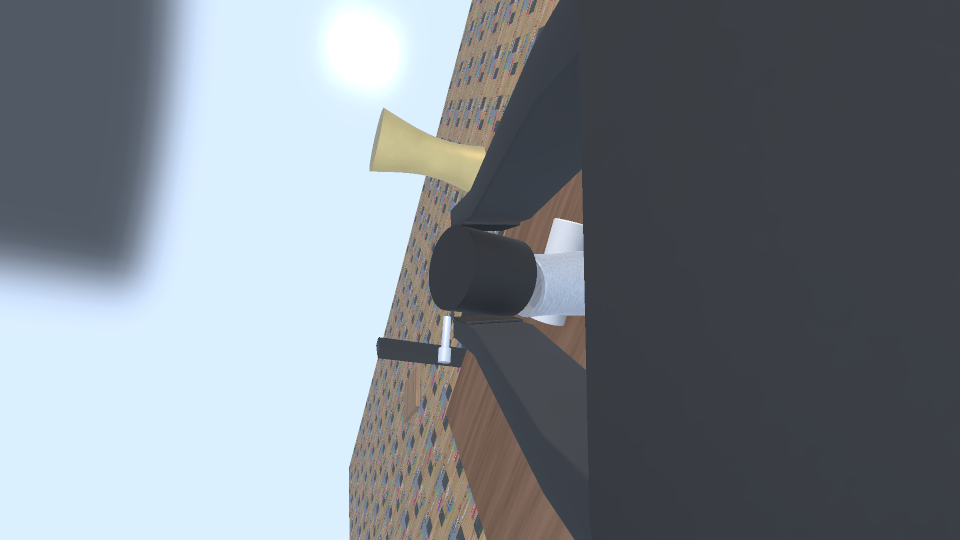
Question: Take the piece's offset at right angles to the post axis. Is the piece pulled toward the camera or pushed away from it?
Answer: pushed
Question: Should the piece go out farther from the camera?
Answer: No
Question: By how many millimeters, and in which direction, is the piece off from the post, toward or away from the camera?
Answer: 2 mm away from the camera
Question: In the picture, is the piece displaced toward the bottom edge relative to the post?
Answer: No
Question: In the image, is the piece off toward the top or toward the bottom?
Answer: Top
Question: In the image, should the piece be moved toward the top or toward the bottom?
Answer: Bottom
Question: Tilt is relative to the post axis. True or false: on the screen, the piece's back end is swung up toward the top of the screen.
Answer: True
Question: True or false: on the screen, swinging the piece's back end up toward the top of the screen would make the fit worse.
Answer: True
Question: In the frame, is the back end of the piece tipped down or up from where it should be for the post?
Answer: up
